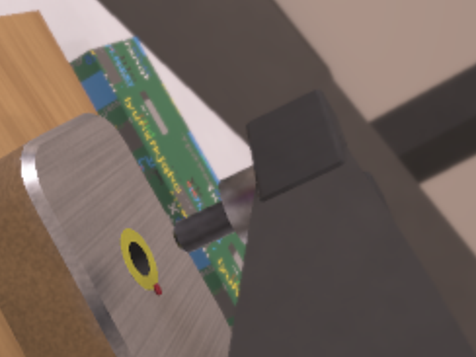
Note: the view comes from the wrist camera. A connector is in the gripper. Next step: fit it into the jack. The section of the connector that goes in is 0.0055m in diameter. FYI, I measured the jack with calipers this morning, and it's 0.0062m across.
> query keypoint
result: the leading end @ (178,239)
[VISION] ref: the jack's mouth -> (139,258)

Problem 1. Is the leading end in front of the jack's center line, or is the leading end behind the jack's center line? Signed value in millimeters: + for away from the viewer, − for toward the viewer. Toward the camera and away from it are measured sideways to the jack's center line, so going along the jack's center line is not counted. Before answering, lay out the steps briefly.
Leading end at (178,239), jack at (139,258)
Gap along the axis ≈ 8.1 mm
Pushed straight in, it lands at (139,260)
Its miss has a component of 0.3 px toward the viewer
Scale that way ≈ 2.57 px/mm
Offset = 0.3 / 2.57 = 0.1 mm
=> -0.1
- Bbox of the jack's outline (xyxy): [128, 241, 149, 276]
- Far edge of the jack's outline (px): (146,255)
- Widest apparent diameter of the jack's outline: 38 px
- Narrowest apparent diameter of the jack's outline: 16 px
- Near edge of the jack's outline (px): (132,262)
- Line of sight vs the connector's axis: 72°
